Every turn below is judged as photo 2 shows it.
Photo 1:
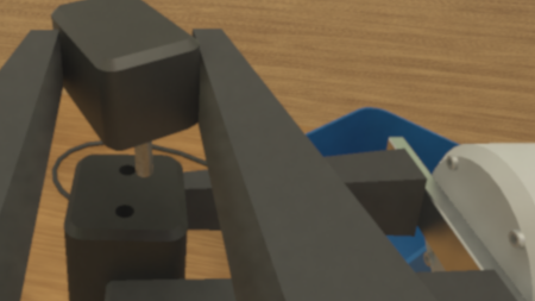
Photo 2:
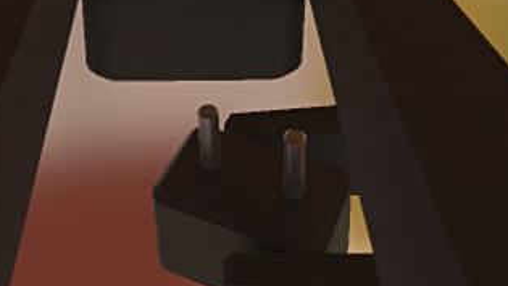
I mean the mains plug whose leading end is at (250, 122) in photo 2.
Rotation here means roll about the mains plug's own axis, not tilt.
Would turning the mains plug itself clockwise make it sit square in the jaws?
no

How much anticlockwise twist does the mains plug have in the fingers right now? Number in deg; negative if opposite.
-24

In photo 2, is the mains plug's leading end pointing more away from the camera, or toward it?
toward
